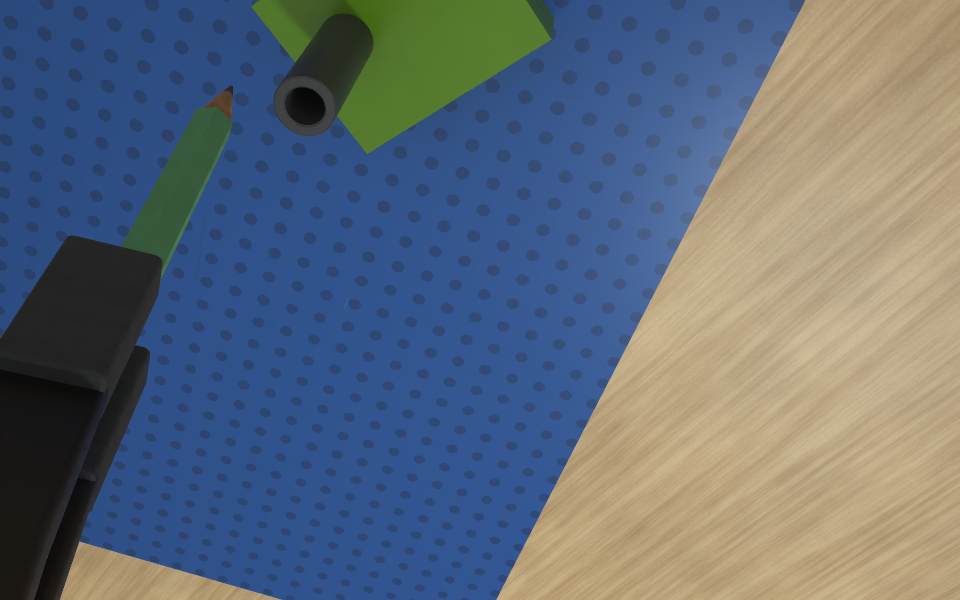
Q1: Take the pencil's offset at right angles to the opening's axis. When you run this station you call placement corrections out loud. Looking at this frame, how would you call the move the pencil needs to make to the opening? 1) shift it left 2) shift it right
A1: 2
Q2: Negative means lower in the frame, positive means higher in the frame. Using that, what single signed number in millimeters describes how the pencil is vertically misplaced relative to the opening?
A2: +8.9 mm
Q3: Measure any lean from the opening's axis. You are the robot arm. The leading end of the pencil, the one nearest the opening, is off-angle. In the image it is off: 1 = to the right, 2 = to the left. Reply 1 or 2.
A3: 2
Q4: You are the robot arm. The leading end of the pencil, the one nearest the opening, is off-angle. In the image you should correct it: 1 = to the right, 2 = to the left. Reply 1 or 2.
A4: 1
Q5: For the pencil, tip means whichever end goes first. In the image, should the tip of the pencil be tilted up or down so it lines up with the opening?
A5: down
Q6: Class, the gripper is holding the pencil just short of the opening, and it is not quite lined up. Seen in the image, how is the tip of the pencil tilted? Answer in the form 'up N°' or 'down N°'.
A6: up 7°
